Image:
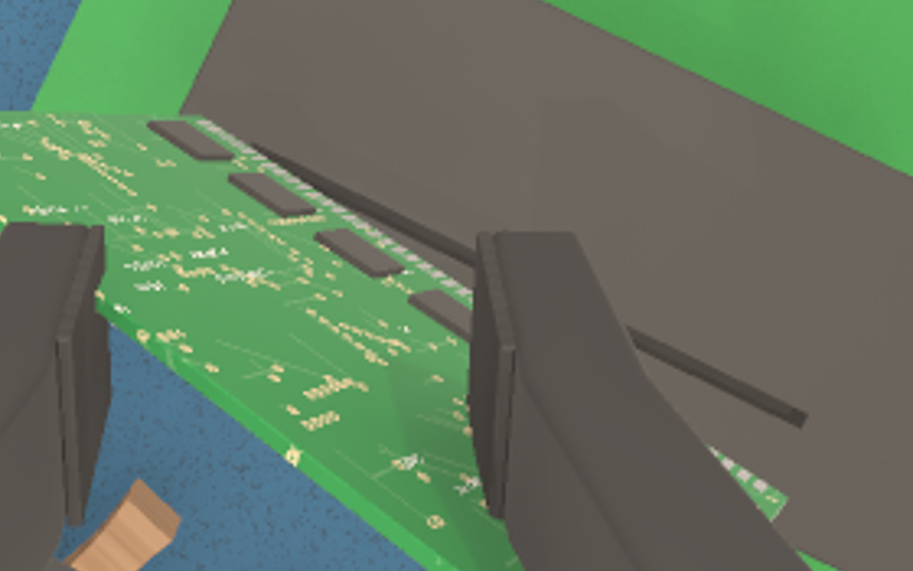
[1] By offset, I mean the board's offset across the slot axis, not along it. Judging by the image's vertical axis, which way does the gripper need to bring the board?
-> Down

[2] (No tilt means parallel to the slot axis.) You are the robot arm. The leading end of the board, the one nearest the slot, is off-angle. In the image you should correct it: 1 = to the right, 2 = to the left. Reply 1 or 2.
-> 2

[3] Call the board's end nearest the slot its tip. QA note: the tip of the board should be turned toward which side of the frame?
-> Left

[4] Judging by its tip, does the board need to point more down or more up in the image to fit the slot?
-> up

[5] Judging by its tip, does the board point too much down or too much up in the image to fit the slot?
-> down

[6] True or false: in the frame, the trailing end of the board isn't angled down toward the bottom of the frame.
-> True

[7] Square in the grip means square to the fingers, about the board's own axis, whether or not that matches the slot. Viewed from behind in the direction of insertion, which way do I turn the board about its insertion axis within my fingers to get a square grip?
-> Anticlockwise

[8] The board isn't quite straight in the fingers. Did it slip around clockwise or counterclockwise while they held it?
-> It slipped around clockwise, 28 degrees.

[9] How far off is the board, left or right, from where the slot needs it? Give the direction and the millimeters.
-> 11.2 mm left

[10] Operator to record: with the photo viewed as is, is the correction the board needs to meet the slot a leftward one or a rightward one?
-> Rightward
